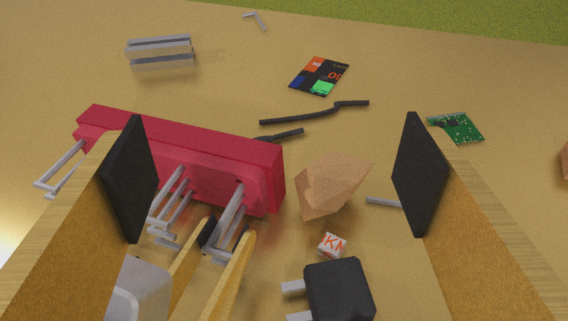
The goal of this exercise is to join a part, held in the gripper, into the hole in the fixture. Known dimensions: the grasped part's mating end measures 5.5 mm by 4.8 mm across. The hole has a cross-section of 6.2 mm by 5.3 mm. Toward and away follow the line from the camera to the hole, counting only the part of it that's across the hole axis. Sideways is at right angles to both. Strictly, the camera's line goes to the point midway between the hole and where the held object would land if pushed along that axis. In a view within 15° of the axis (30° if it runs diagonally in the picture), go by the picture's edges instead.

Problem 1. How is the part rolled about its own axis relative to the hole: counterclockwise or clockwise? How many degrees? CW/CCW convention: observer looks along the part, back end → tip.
Unclear from this view: somewhere between 32° clockwise and 27° counterclockwise. I'd look again from closer, or from another side.

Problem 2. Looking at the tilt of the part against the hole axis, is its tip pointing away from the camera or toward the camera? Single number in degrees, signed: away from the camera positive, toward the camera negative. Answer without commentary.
0

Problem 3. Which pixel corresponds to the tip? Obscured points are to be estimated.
[242, 185]

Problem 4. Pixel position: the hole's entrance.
[238, 181]

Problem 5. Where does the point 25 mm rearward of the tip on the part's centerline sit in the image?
[227, 211]

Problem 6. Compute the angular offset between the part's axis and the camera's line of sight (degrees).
58

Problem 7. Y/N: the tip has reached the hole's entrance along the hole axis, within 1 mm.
Yes

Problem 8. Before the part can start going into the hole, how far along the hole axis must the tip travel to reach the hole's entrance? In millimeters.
0.2 mm

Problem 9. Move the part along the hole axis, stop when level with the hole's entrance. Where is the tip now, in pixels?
[242, 185]

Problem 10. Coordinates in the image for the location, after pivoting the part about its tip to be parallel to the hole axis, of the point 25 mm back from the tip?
[227, 211]

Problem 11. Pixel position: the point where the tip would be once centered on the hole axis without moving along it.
[238, 182]
